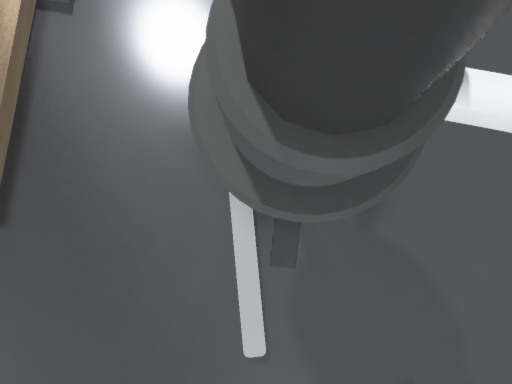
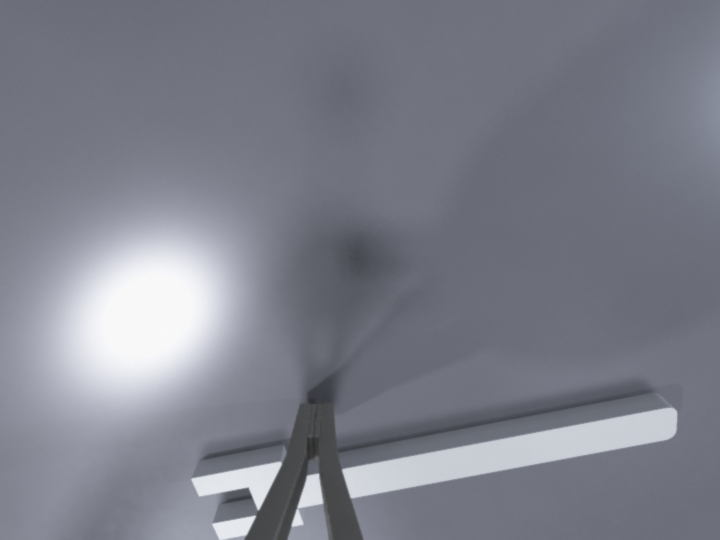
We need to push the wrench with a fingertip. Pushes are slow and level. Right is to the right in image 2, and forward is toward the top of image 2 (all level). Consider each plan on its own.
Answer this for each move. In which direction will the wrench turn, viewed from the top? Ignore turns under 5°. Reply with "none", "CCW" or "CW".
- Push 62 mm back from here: CCW
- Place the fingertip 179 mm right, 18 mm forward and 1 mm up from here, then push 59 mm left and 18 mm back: none
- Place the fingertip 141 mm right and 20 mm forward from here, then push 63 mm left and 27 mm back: none
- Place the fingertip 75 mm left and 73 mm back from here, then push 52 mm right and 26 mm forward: none
